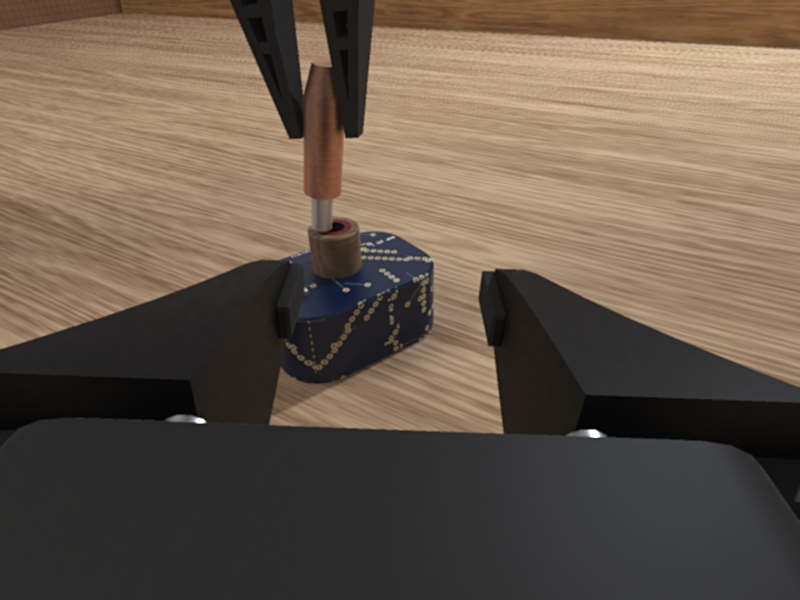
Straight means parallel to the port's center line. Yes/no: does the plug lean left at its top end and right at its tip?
no
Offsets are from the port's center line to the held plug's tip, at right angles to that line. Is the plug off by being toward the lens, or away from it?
Toward the lens, 1 mm.
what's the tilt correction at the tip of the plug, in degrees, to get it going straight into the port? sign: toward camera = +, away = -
+4°
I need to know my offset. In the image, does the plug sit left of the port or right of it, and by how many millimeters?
Left of it, 3 mm
